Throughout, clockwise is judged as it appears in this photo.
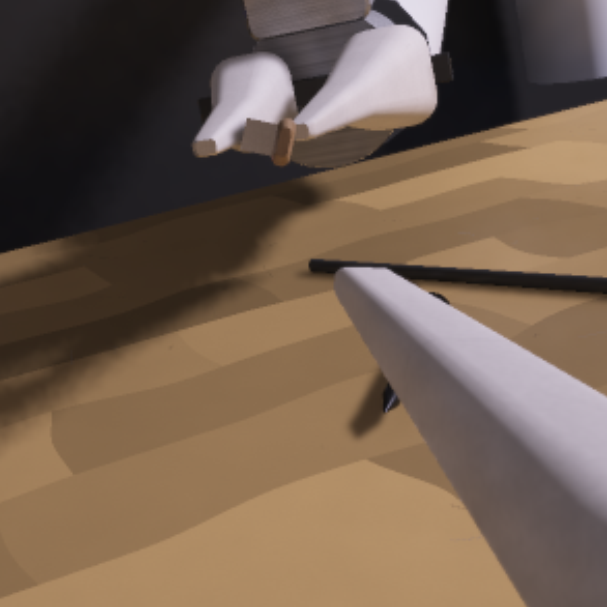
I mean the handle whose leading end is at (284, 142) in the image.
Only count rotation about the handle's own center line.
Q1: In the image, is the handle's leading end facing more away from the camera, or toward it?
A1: toward
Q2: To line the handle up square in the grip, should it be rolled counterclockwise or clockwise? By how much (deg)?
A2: counterclockwise, 21.4°
